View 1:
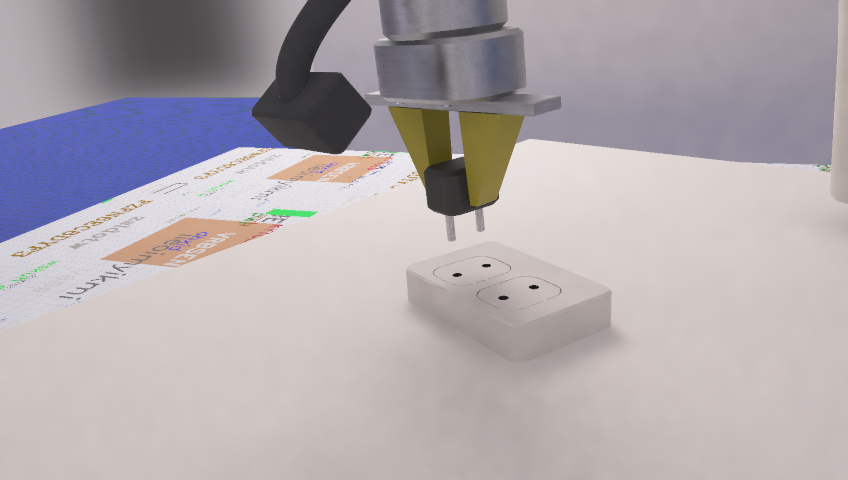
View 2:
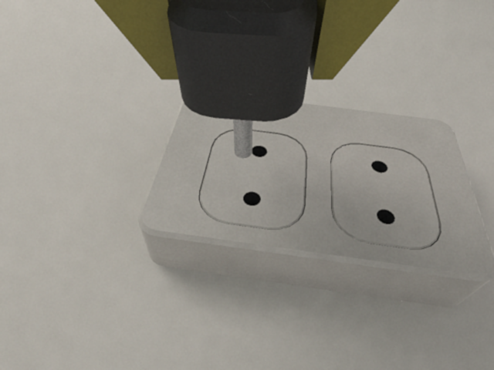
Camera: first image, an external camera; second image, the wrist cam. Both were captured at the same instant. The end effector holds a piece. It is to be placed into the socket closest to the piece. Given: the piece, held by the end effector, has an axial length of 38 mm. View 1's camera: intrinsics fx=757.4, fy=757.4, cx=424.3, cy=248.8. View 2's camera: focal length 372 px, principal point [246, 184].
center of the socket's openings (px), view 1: [471, 270]
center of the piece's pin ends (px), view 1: [466, 235]
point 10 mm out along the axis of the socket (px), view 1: [471, 252]
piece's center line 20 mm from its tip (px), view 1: [462, 198]
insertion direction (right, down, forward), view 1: [0.06, 0.93, 0.35]
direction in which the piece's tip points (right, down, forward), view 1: [0.11, 0.94, 0.33]
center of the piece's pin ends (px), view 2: [247, 126]
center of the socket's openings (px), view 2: [255, 173]
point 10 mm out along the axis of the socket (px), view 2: [258, 150]
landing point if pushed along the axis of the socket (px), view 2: [244, 171]
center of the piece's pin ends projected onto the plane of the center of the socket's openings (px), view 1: [468, 268]
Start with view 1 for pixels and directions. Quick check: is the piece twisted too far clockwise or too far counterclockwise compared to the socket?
counterclockwise
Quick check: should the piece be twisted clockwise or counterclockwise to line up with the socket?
clockwise
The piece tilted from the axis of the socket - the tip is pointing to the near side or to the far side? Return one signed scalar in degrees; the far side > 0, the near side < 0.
-1
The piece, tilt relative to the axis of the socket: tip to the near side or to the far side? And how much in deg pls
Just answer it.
1 degree to the near side
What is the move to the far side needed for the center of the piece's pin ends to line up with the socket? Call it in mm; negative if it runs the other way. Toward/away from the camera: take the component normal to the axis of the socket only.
-2.9
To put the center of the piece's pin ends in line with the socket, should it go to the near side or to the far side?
near side
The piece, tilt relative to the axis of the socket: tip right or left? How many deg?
3 degrees right
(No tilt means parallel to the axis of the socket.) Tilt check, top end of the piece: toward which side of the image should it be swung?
Right
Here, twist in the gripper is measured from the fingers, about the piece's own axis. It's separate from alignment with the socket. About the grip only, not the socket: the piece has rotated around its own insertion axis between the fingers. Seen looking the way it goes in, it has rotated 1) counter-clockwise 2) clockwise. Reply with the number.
2
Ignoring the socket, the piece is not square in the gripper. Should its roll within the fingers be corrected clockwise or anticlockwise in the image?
Anticlockwise
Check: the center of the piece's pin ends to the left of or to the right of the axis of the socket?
left
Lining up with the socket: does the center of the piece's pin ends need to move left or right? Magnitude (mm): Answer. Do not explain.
1.9 mm right
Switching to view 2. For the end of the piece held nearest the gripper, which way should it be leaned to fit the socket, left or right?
right
